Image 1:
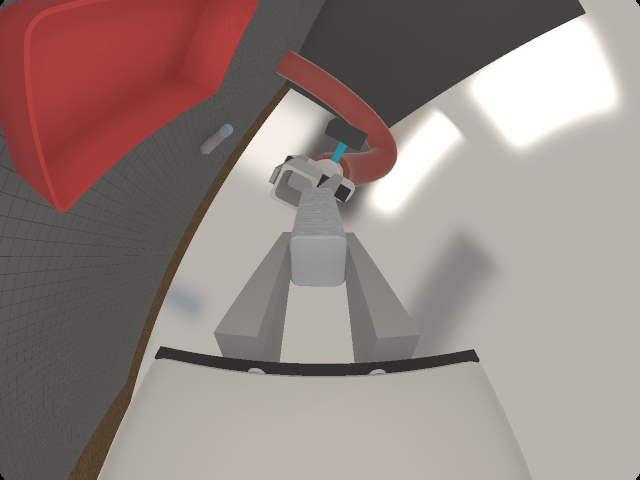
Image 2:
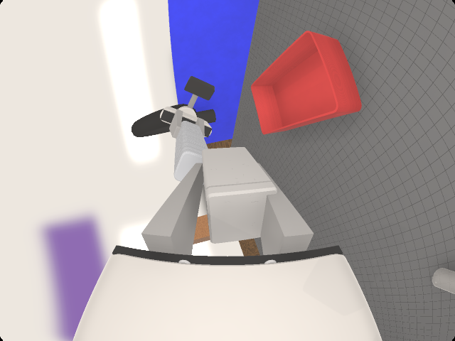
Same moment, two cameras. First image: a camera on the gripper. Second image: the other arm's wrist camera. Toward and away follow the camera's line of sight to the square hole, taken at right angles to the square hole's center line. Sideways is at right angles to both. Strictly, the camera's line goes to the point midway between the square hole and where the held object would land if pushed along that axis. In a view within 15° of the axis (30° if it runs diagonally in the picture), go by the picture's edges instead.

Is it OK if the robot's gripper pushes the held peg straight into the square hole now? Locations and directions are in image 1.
No. Swing the held peg's rear end 4° left and 3° to the far side, pivoting on its leading end. Twist it 27° clockwise, as seen from its rear end. Shift the held peg 28.5 mm left. Then guide it straight in.
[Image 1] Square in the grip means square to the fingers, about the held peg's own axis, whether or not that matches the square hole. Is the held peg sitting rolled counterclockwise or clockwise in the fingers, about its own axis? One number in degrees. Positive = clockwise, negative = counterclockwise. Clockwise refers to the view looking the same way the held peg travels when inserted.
0
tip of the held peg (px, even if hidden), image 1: (317, 202)
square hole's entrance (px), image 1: (293, 188)
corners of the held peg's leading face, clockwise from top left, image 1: (303, 188), (332, 188), (331, 216), (303, 216)
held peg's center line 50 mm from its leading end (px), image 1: (317, 218)
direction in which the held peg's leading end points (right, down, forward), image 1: [-0.01, -0.40, 0.92]
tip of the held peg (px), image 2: (193, 170)
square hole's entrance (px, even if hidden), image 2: (224, 168)
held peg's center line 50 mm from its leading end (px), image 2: (190, 150)
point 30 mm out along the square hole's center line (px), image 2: (220, 156)
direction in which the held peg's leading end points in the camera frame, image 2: [0.24, 0.48, -0.84]
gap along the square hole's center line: 1.6 mm
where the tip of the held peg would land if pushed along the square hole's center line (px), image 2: (193, 171)
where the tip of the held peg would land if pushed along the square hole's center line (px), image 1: (317, 202)
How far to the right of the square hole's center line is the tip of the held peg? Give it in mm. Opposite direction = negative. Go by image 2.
-28.5
